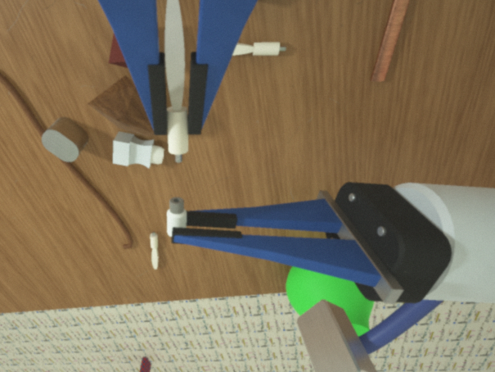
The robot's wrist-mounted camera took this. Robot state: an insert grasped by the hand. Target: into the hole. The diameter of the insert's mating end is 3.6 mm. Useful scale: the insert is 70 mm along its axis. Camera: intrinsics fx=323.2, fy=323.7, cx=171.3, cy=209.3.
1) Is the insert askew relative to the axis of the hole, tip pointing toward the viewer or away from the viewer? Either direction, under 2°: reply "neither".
neither
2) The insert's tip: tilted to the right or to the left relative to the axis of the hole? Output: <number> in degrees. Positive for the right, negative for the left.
2.0
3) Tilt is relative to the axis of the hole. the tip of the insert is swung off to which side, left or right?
right
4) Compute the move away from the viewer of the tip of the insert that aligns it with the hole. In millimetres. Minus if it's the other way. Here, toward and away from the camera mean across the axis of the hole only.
4.5
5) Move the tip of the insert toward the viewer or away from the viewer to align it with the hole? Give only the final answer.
Away
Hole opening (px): (176, 200)
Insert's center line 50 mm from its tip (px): (174, 51)
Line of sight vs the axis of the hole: 57.9°
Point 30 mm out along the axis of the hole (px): (176, 150)
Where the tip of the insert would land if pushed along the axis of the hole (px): (178, 204)
